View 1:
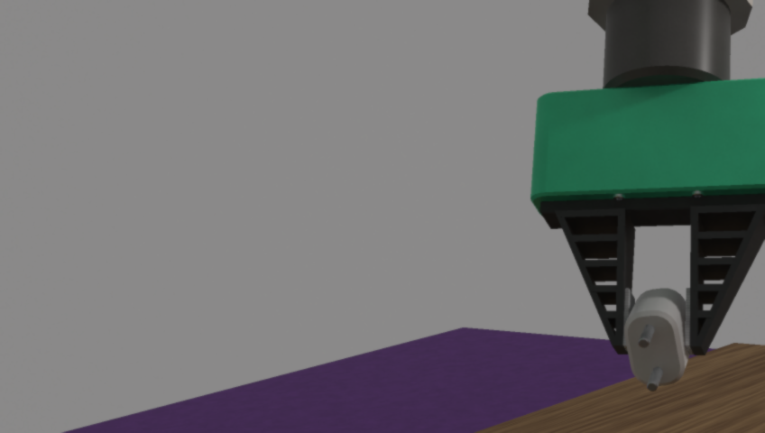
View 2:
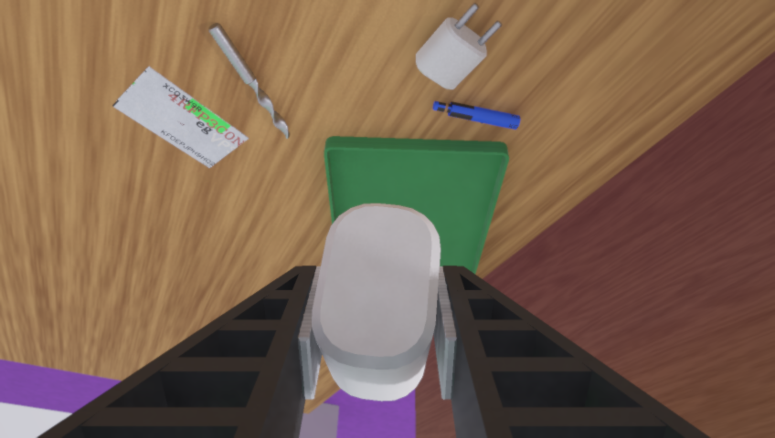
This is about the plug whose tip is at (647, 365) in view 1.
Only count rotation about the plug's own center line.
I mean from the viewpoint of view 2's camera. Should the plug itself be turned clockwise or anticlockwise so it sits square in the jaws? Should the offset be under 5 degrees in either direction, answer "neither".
Anticlockwise
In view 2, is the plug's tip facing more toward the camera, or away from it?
Away
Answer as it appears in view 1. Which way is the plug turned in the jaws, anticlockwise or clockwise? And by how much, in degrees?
Anticlockwise, 6 degrees
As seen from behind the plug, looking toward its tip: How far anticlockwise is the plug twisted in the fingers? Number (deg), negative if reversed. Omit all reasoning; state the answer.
-6
